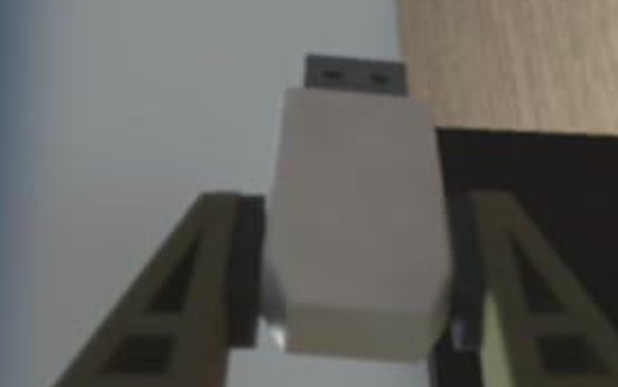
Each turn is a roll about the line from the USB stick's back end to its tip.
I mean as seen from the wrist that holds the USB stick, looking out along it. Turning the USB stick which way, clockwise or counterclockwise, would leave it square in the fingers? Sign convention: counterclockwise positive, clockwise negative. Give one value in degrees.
6
